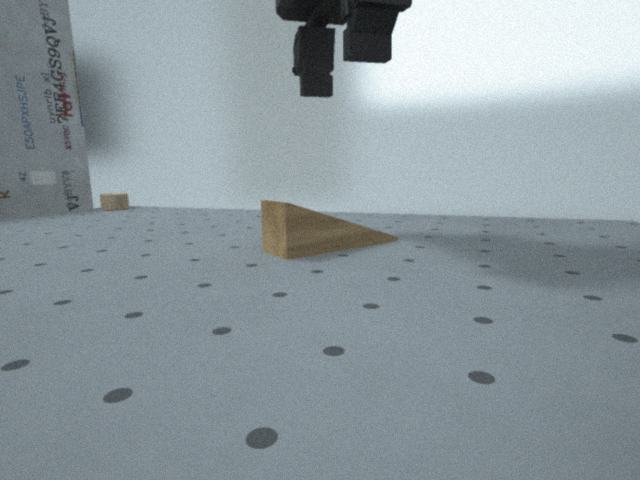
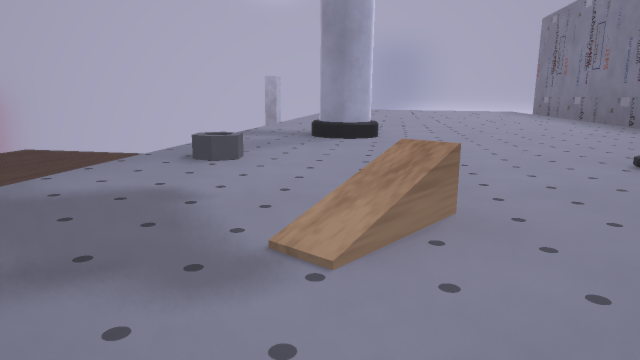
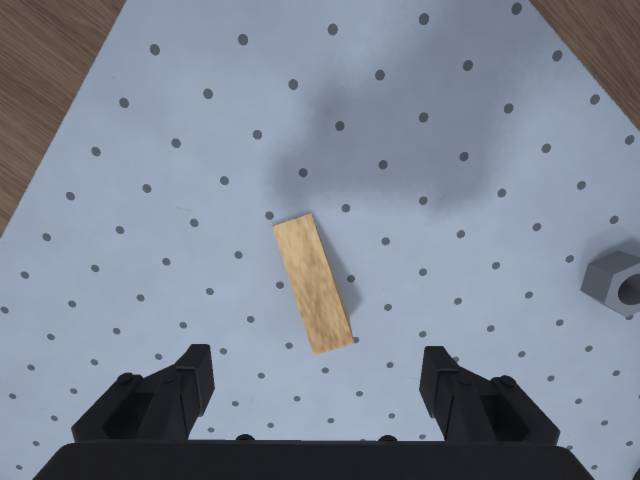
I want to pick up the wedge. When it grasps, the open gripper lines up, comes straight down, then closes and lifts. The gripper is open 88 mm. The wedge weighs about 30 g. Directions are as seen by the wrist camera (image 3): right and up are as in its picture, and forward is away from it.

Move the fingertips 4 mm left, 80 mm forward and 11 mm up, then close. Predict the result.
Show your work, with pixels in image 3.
Open fingertips: [249, 301] and [375, 302]
Their height above the table: 24 mm
Way in: clear.
The fingers overlap it by 3 mm from their tips.
They meet a corner or a slope.
That's too steep for friction to hold.
Answer: It slips out of the fingers as they lift.

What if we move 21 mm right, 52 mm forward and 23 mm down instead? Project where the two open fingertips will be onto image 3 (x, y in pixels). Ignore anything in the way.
[280, 368] and [426, 369]
